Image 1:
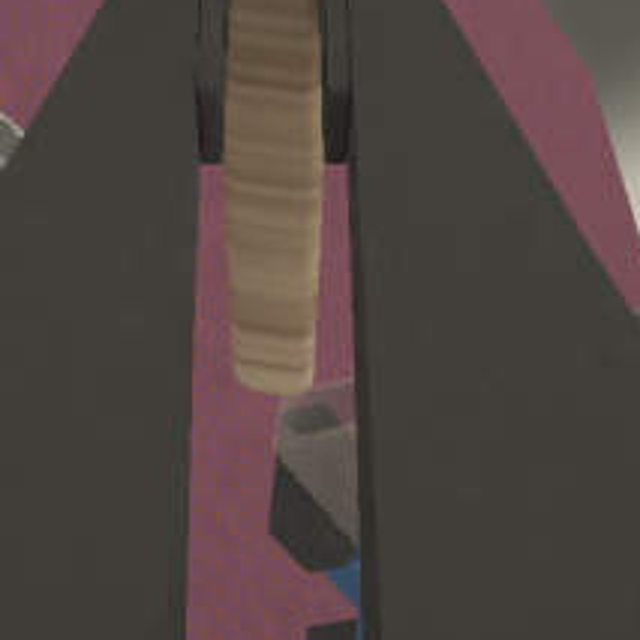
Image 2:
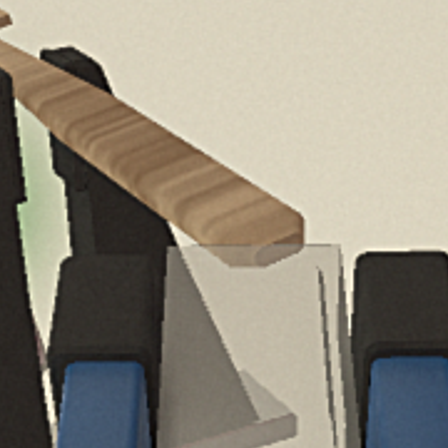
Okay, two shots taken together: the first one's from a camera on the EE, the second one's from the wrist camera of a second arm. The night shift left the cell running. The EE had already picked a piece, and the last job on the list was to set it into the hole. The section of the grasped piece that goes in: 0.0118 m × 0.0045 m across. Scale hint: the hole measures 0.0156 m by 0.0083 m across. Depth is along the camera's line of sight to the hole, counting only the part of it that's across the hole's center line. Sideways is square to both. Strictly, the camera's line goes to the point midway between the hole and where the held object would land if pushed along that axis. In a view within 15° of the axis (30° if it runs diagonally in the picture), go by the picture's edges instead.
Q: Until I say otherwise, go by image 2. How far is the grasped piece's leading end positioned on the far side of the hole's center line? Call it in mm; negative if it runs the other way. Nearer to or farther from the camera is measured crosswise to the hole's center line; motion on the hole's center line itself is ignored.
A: 4.0
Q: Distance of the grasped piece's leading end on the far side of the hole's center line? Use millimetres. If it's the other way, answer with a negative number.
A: 4.0
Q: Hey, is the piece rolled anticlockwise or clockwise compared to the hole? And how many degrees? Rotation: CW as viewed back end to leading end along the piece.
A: 8° clockwise
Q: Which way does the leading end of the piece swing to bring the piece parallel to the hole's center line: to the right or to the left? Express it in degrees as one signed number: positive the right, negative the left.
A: -28
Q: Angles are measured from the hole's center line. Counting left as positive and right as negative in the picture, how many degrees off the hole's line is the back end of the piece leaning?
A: 28°
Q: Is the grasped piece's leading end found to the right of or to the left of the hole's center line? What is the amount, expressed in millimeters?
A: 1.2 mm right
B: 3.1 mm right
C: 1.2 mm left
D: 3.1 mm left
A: B
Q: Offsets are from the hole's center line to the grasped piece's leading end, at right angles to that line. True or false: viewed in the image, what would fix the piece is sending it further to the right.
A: False
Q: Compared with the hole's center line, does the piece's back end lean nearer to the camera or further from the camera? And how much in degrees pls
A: 12° further
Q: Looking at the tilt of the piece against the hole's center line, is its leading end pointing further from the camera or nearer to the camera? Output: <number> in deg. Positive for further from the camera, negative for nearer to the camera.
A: -12
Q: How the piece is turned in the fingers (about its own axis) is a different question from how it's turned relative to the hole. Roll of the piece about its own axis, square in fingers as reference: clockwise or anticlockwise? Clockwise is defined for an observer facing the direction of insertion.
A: Clockwise
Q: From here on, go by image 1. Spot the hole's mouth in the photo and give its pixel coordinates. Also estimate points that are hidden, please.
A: [329, 407]
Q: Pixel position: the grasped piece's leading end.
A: [273, 386]
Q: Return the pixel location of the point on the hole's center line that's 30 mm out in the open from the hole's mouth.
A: [238, 288]
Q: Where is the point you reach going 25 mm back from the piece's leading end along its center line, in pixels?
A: [273, 302]
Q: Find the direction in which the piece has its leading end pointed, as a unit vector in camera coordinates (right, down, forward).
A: [-0.01, 0.70, 0.71]
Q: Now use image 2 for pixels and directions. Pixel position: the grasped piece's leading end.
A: [279, 250]
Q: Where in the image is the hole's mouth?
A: [254, 285]
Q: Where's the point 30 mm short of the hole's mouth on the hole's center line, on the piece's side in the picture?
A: [251, 144]
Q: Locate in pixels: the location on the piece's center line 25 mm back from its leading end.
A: [189, 188]
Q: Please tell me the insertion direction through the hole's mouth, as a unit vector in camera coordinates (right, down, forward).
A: [0.01, 0.71, -0.70]
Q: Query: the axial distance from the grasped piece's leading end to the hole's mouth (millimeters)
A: 12.3
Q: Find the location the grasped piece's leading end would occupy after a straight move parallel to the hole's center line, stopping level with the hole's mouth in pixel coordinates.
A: [282, 312]
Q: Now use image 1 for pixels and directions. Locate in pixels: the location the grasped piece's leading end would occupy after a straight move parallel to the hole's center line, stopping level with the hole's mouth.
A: [309, 431]
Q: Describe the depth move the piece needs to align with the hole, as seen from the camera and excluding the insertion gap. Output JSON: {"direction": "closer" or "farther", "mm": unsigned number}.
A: {"direction": "farther", "mm": 1.6}
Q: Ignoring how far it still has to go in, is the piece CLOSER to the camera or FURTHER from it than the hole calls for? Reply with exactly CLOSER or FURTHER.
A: CLOSER
